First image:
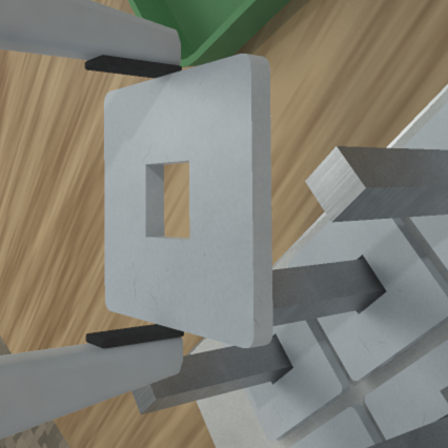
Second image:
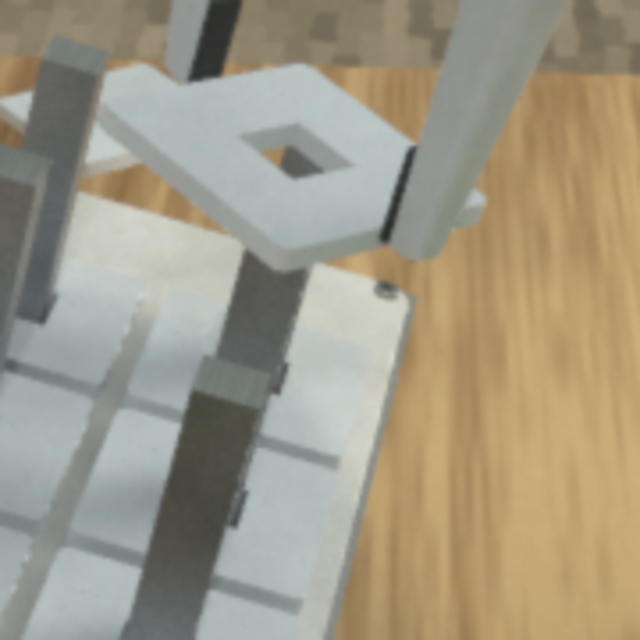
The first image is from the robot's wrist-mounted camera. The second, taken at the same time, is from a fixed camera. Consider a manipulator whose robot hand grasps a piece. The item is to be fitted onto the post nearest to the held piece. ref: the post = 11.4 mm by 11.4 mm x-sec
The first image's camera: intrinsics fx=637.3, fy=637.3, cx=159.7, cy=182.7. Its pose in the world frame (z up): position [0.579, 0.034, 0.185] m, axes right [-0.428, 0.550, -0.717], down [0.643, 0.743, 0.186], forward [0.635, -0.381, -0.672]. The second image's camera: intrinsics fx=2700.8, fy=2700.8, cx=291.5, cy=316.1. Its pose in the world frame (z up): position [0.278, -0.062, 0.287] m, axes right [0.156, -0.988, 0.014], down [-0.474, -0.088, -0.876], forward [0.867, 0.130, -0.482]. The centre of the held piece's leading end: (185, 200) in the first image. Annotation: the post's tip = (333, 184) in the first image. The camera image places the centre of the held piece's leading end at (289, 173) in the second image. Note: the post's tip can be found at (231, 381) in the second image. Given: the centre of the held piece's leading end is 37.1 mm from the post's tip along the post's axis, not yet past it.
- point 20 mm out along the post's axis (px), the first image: (264, 185)
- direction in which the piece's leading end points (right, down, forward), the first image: [0.83, 0.01, 0.56]
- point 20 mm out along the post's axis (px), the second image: (260, 277)
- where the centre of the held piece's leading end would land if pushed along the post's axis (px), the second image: (234, 370)
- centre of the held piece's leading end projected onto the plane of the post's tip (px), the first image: (324, 195)
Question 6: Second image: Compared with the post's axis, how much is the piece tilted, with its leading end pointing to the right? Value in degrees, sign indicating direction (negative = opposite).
-1
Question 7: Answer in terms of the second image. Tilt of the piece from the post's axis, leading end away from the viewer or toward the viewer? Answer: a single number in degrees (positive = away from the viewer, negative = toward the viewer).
1
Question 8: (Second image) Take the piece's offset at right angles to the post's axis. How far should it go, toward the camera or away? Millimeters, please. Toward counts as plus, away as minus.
+3.6 mm
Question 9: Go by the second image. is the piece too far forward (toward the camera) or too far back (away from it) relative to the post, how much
too far back, 3.6 mm
